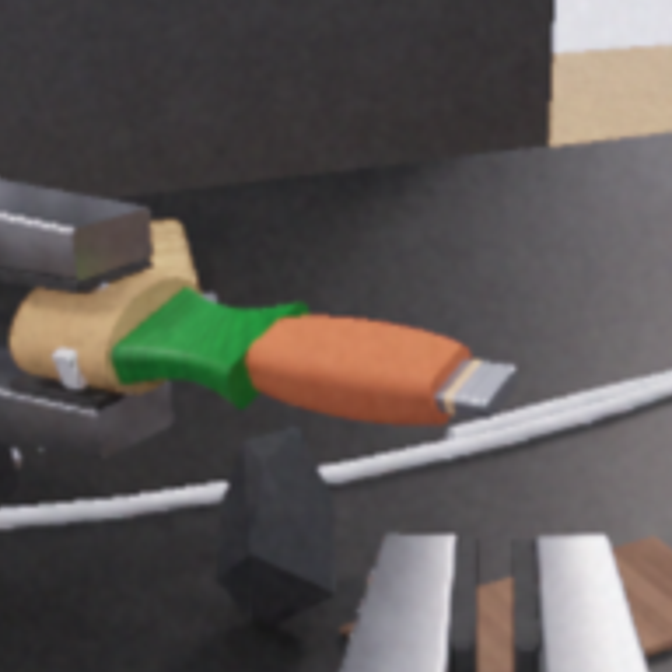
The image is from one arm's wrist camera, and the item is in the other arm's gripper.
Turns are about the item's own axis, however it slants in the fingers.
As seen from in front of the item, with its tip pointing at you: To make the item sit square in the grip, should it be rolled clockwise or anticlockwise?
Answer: Clockwise
